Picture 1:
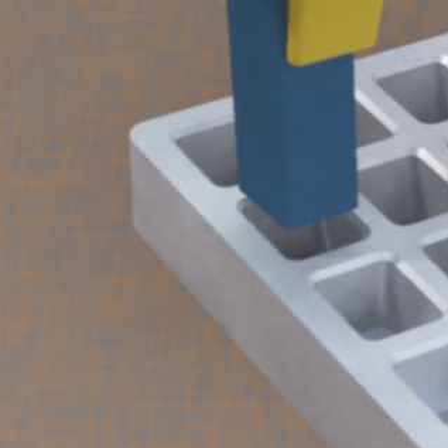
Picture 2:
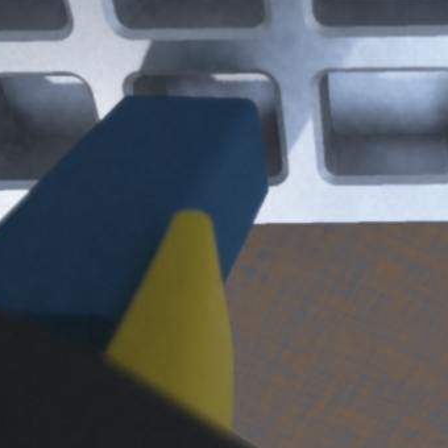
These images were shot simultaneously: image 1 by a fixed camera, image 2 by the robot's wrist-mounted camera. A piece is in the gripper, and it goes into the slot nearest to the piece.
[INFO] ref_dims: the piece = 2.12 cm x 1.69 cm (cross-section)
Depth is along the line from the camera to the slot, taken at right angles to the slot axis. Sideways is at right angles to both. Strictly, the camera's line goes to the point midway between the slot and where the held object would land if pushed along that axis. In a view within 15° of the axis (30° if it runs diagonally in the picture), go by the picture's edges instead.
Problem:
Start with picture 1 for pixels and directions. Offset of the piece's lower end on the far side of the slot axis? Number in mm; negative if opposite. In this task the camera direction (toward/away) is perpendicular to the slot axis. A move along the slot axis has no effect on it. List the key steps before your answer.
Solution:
Picture 1: leading end at (298, 197), slot at (303, 218)
Picture 2: leading end at (196, 148), slot at (208, 131)
Let g be the gap along the axis, d the offset away from picture 1's camera, and s the offset to the right in picture 1
s ≈ -1.1 mm
In picture 1 it looks 4.2 mm out along the axis: 0.82 g + 0.57 d = 4.2
In picture 2 it looks -0.5 mm across the axis (right is positive): -1.0 d - 0.02 s = -0.5
Solving: g = 4.8 mm, d = 0.5 mm
Answer: 0.5
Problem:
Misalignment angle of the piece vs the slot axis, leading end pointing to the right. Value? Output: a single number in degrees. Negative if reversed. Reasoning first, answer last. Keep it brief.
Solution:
Leading end at (298, 197)
30 mm back along its center line: (291, 59)
If it were straight, that would be at (300, 65)
The difference has a component of 8.8 px to the left
At about 5.26 px/mm, that's 8.8 / 5.26 = 1.7 mm
Its tail end leans asin(1.7 / 30) = 3° that way, so its leading end points to the right
Answer: 3
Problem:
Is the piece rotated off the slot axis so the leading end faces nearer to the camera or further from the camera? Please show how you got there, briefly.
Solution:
Leading end at (298, 197)
30 mm back along its center line: (291, 59)
If it were straight, that would be at (300, 65)
The difference has a component of 6.9 px further from the camera
At about 2.74 px/mm, that's 6.9 / 2.74 = 2.5 mm
Its tail end leans asin(2.5 / 30) = 5° that way, so its leading end points nearer to the camera
Answer: nearer
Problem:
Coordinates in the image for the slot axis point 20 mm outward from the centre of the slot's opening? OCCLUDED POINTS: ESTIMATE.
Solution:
(304, 133)
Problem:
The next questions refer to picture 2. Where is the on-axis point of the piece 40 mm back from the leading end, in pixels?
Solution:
(86, 304)
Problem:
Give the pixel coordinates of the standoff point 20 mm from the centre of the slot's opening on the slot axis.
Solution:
(179, 191)
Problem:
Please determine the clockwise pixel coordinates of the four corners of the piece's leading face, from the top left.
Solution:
(117, 94), (256, 98), (270, 198), (142, 194)
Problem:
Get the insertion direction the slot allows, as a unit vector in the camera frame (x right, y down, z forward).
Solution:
[-0.01, -0.59, 0.81]
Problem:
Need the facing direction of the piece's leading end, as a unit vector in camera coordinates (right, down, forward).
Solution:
[0.09, -0.60, 0.80]
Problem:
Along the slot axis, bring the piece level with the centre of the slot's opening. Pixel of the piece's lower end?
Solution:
(203, 135)
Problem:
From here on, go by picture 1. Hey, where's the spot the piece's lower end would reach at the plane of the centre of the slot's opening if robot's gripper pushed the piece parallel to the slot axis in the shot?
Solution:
(297, 217)
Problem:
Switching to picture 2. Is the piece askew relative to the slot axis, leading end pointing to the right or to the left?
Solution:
right
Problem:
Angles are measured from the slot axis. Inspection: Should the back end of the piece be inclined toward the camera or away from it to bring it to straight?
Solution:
The back end should be inclined 3° toward the camera.
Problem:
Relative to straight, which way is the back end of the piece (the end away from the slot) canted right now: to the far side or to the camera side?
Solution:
Far side
